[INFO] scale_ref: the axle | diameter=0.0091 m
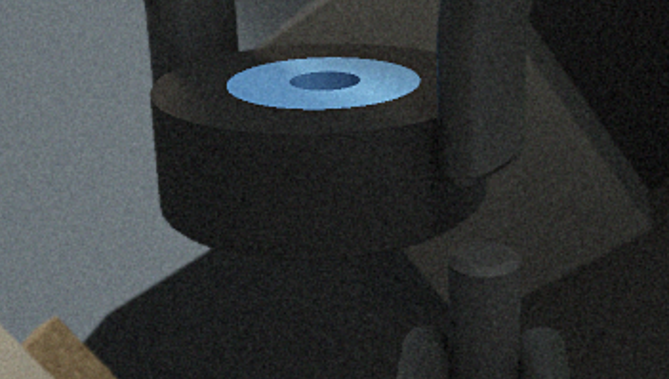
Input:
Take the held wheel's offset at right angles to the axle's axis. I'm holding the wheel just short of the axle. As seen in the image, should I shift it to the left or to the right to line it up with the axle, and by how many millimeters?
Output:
To the right, 21 mm

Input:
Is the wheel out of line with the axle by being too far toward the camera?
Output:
No
